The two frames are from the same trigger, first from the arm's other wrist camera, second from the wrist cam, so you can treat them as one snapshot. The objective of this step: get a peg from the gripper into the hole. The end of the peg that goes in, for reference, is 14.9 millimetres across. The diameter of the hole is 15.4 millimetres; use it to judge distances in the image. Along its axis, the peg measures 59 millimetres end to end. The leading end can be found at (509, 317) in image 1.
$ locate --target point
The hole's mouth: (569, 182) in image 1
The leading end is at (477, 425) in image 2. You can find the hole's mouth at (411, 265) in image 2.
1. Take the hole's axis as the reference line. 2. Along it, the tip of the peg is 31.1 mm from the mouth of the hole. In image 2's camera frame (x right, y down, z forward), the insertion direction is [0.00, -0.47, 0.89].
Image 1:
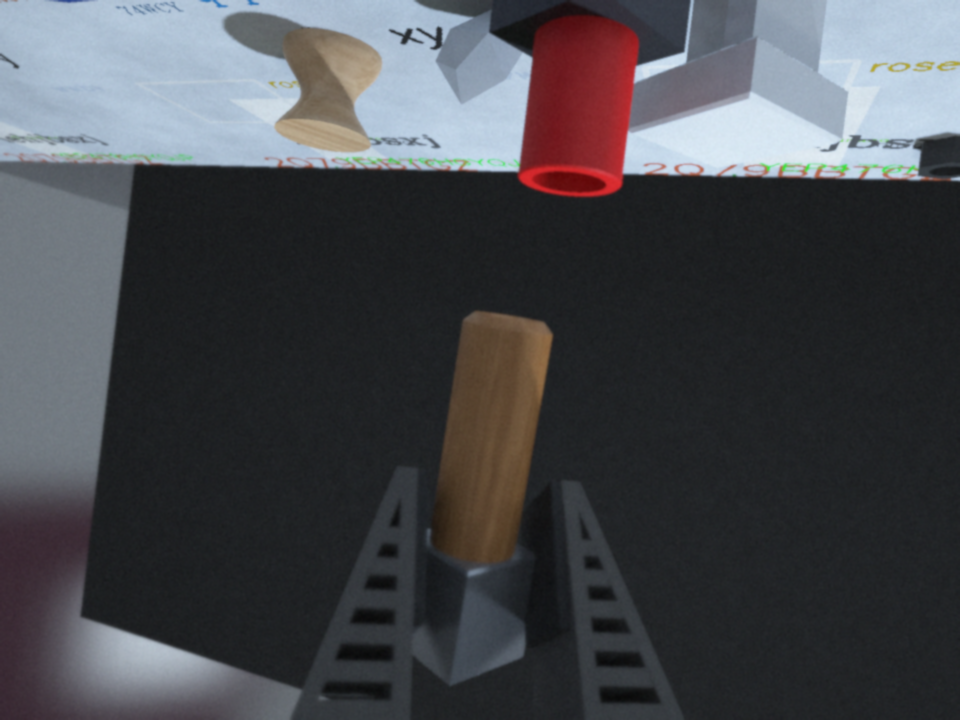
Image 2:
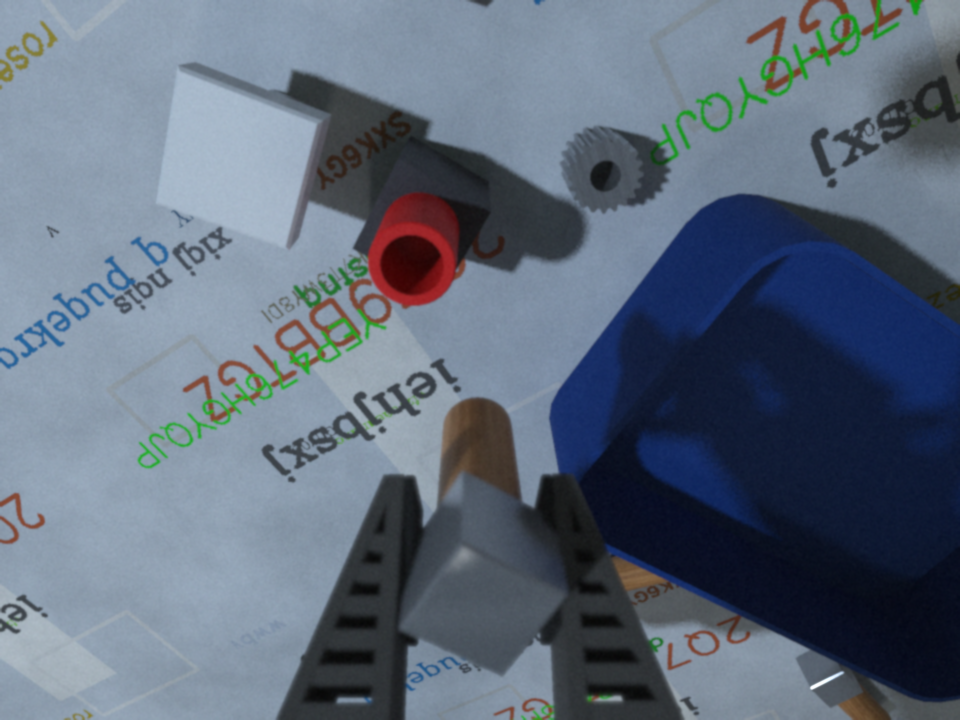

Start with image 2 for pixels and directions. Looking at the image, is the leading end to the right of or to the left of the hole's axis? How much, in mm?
18.4 mm right
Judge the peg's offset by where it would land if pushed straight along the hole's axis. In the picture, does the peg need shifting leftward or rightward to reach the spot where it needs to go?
It needs shifting leftward.
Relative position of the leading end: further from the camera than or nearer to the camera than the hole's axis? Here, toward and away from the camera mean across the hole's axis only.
further
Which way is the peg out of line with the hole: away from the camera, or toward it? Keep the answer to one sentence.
It is out of line away from the camera.
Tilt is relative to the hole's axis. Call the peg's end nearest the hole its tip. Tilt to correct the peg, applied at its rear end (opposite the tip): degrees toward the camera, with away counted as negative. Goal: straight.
-7°
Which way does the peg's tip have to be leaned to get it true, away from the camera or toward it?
Toward
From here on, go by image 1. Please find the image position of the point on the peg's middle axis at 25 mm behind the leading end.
(485, 463)
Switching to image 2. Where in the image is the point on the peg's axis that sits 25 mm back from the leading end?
(479, 485)
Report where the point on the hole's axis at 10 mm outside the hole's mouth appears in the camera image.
(408, 280)
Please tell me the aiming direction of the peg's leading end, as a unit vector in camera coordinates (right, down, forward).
[-0.02, -0.35, 0.94]
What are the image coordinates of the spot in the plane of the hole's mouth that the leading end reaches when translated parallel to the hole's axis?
(477, 359)
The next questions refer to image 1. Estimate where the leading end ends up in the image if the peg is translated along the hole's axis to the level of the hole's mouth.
(532, 129)
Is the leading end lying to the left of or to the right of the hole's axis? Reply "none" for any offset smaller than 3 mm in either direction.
left
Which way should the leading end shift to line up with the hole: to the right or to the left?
right
